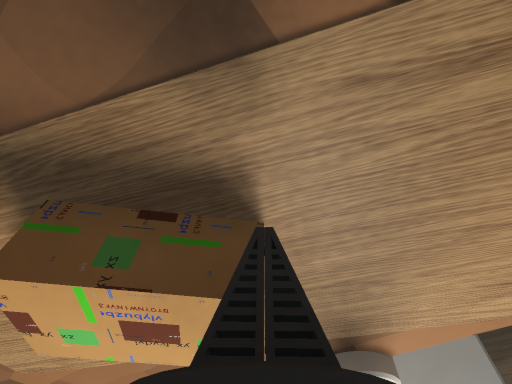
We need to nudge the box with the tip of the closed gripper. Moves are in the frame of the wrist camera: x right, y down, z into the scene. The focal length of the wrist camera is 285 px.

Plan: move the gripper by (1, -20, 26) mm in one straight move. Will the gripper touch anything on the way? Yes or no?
No

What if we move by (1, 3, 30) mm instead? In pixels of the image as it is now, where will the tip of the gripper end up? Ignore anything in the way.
(263, 230)

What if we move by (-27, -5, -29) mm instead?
(188, 232)
